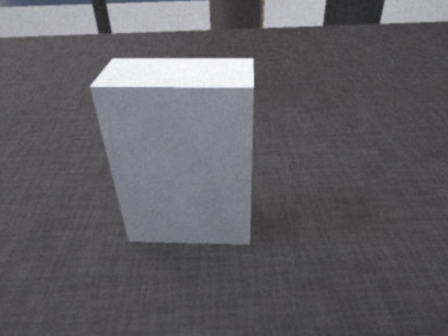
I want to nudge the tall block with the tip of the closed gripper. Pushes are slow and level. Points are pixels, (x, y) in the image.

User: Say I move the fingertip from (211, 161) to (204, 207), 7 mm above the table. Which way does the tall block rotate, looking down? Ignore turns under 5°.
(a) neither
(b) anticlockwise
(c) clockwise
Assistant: c

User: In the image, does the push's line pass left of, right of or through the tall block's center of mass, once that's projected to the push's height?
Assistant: Right of it

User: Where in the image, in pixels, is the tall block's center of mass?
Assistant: (185, 157)

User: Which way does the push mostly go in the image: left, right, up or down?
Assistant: down
